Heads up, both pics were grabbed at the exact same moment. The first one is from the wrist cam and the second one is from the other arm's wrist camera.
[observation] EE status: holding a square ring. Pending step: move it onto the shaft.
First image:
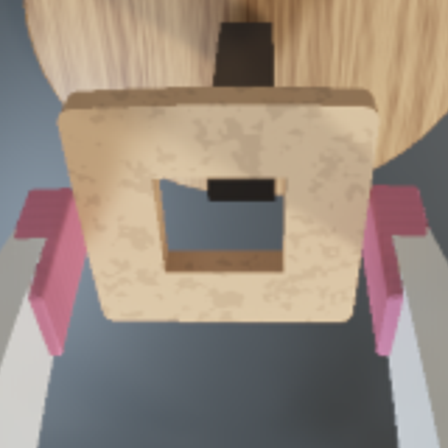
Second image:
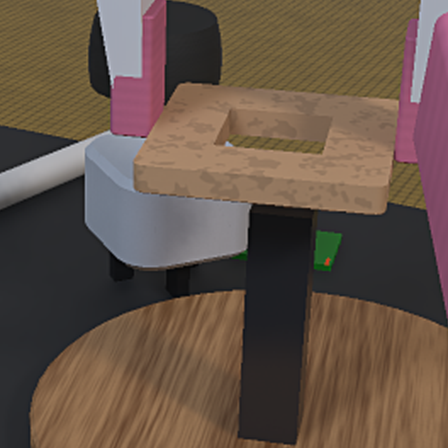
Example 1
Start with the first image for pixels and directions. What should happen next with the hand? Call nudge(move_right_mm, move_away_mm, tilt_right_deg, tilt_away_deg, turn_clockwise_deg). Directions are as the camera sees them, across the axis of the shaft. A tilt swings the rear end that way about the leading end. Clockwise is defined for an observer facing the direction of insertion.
nudge(3.2, 0.2, 0, 0, 0)
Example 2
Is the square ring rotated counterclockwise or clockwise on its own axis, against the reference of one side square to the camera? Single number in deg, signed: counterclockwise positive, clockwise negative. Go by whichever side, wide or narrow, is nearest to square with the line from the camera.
6
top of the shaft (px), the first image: (241, 175)
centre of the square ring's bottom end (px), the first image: (223, 206)
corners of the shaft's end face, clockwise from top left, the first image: (204, 147), (276, 146), (275, 201), (208, 201)
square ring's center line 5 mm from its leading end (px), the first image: (221, 223)
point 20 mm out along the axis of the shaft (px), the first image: (238, 241)
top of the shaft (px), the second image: (284, 202)
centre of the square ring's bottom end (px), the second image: (273, 157)
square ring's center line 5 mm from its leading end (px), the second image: (274, 136)
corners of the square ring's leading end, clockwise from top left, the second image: (179, 107), (400, 125), (384, 216), (130, 192)
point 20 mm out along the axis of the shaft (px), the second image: (289, 119)
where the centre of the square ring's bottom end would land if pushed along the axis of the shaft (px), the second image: (270, 200)
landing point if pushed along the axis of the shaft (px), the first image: (225, 173)
